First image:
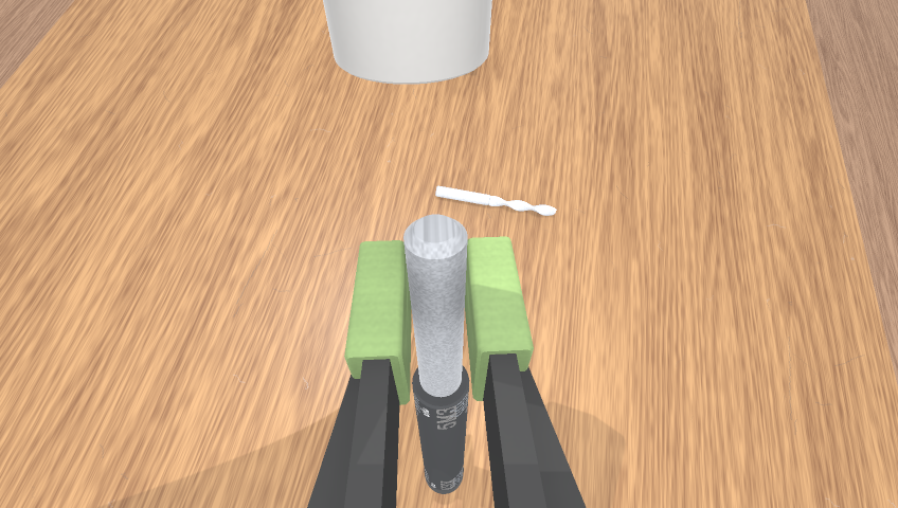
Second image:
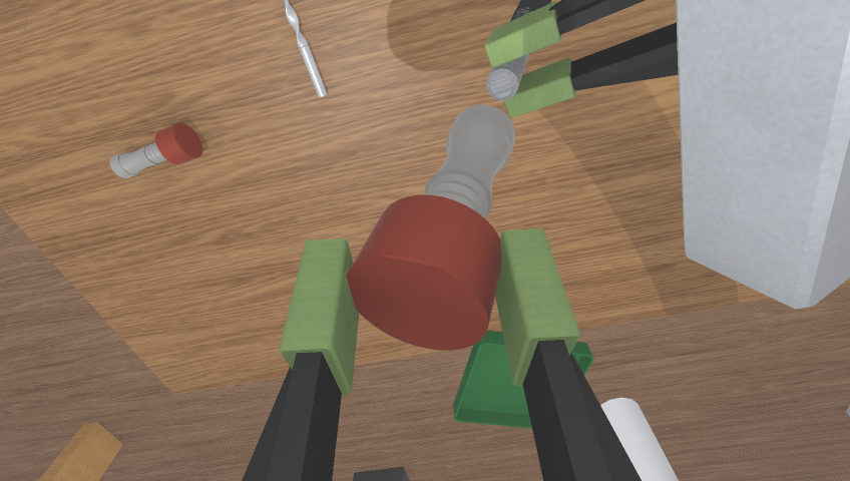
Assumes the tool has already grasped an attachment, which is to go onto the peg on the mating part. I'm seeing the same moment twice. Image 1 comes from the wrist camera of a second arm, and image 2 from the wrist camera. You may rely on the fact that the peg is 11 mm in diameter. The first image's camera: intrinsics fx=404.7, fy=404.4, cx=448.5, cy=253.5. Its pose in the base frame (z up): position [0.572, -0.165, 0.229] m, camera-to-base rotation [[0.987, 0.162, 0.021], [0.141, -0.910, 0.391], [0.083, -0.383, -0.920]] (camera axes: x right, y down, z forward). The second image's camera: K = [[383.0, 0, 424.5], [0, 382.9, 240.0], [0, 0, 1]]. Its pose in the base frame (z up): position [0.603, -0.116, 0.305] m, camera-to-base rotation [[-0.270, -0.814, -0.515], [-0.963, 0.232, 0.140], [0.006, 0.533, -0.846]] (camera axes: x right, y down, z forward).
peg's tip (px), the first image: (435, 228)
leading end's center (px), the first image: (412, 53)
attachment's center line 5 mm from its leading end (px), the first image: (409, 6)
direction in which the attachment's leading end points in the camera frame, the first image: [0.00, 0.70, 0.72]
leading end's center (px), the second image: (483, 134)
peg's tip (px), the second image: (501, 87)
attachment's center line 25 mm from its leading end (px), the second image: (463, 183)
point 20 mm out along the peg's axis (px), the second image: (490, 114)
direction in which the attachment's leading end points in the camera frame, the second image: [0.30, -0.68, 0.67]
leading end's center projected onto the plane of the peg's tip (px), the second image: (499, 94)
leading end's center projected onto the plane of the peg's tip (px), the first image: (423, 223)

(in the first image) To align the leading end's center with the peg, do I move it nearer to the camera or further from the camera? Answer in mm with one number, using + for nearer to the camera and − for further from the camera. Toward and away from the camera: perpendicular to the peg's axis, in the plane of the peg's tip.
1.4
